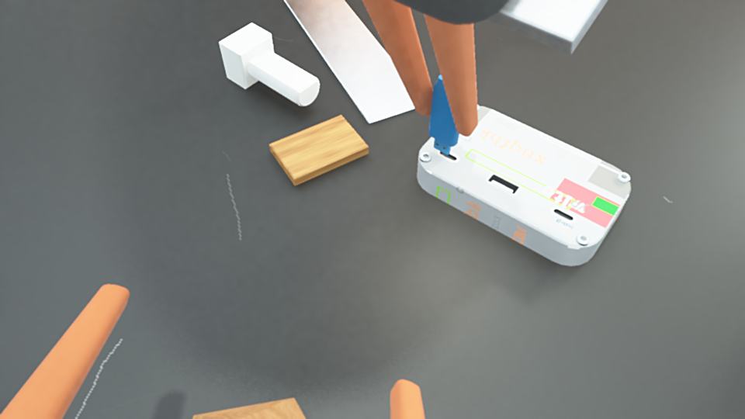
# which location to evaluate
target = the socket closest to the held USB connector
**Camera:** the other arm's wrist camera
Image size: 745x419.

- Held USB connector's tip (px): x=441, y=150
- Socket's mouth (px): x=448, y=155
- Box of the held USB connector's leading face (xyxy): [433, 145, 450, 155]
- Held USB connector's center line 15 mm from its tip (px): x=445, y=124
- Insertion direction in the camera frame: [0.00, 0.63, 0.78]
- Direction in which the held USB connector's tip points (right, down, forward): [0.00, 0.62, 0.78]
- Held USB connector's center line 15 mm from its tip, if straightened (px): x=444, y=124
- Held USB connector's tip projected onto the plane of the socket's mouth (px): x=441, y=152

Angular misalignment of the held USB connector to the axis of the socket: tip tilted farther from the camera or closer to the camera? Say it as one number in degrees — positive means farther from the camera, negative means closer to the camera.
0

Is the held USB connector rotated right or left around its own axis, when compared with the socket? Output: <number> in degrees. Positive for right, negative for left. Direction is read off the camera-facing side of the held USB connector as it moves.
-1

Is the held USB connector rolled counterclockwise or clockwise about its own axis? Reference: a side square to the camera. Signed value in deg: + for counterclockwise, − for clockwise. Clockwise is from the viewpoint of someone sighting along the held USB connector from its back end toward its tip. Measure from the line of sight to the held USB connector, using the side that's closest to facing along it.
-29

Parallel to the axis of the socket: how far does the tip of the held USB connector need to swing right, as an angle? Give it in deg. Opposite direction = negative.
0
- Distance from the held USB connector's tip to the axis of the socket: 3.4 mm
